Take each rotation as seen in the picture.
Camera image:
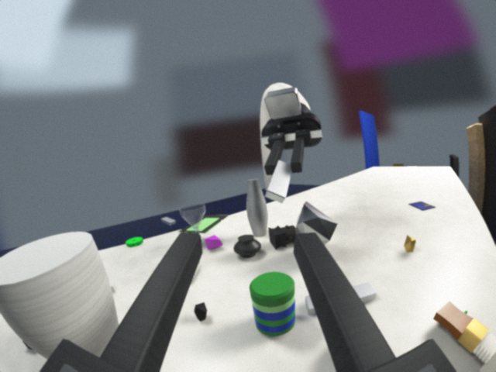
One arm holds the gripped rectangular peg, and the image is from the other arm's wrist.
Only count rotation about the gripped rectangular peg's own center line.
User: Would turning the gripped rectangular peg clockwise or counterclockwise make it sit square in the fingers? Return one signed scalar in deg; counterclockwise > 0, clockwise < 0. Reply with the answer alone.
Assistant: 31.6
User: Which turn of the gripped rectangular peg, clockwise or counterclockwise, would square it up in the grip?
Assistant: counterclockwise
